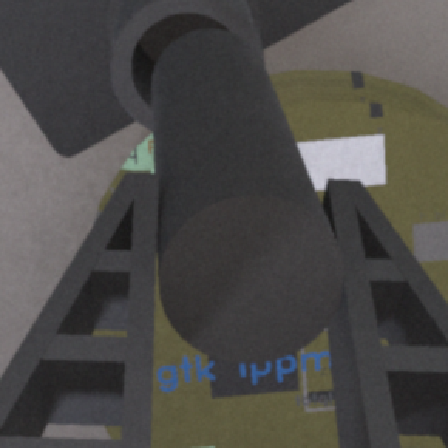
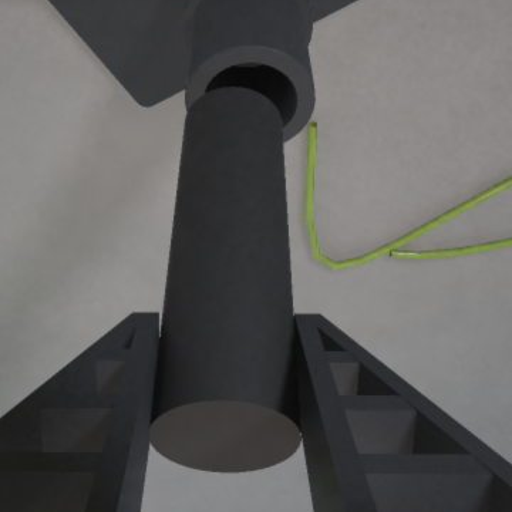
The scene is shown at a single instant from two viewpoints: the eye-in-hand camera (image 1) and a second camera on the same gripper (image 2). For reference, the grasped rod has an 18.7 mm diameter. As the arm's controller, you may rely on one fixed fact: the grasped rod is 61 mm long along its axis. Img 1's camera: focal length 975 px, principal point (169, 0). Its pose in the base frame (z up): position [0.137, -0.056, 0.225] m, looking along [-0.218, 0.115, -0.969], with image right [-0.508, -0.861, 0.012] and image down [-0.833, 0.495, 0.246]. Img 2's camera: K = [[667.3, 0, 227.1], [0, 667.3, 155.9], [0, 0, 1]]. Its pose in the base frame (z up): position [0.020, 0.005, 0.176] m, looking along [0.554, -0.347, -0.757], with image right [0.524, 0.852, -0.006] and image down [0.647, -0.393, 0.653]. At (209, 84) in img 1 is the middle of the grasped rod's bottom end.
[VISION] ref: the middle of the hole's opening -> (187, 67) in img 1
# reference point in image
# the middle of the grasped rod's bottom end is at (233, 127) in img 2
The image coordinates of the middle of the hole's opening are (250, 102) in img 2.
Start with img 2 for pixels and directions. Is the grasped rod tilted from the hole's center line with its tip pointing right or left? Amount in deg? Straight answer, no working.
1 degree right

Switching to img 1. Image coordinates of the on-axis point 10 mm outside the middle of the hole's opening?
(189, 87)

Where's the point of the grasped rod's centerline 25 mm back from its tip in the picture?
(222, 143)

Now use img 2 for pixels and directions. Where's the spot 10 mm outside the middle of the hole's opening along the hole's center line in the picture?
(251, 134)

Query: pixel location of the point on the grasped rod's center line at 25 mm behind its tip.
(230, 222)

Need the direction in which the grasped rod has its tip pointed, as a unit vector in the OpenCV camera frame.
[0.02, -0.66, 0.75]

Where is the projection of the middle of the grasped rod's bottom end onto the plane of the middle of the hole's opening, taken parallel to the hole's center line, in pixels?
(233, 101)

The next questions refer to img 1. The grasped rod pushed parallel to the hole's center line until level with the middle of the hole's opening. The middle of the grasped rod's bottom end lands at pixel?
(207, 68)

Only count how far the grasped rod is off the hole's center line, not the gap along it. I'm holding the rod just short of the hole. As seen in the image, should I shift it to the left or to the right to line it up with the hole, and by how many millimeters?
To the left, 3.3 mm
